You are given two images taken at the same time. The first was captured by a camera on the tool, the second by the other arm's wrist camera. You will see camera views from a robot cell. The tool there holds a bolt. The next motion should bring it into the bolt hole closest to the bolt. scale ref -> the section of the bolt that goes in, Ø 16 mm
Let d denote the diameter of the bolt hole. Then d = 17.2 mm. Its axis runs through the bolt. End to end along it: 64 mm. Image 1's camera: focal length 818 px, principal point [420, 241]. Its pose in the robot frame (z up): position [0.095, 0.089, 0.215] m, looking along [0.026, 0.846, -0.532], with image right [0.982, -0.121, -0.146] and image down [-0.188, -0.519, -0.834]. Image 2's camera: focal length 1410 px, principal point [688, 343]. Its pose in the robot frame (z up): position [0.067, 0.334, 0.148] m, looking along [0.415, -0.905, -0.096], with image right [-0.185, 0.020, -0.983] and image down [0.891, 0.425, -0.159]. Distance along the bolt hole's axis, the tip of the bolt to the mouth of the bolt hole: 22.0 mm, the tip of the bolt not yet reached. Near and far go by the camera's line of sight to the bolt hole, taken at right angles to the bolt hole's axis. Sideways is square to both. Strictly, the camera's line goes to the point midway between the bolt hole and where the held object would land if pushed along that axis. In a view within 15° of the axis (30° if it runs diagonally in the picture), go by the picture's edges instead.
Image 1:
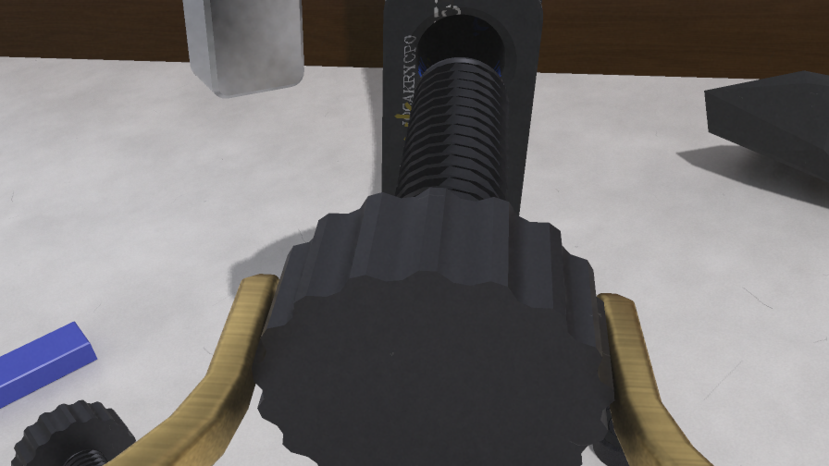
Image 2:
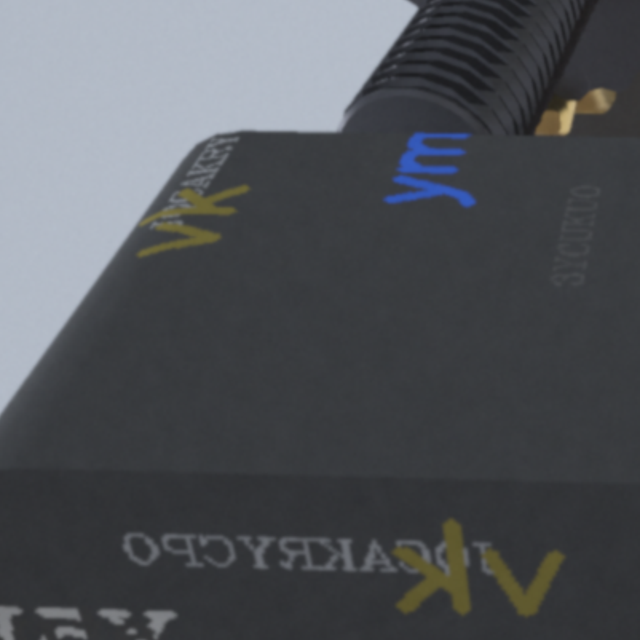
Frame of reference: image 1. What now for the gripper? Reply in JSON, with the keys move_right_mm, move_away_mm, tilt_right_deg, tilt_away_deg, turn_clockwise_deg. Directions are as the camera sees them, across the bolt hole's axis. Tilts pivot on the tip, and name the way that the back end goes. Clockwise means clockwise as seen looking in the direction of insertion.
{"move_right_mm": -0.2, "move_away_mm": 2.6, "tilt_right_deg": 3, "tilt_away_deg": -6, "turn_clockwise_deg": 0}

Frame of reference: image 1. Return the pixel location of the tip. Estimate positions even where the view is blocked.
[460, 98]

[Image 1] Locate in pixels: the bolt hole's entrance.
[460, 62]

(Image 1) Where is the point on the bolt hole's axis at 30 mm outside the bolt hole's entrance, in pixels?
[459, 134]

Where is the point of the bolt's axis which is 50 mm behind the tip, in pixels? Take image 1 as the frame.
[438, 313]

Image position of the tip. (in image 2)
[416, 170]

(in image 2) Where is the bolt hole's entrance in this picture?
[394, 307]

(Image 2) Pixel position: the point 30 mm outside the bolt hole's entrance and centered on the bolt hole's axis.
[461, 130]

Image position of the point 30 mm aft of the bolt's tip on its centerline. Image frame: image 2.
[500, 28]

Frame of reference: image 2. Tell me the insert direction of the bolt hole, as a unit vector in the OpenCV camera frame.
[-0.03, 0.57, -0.82]

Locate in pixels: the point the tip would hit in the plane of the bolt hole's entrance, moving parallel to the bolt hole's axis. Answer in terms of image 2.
[359, 306]

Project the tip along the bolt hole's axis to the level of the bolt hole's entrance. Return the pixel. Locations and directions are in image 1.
[461, 49]
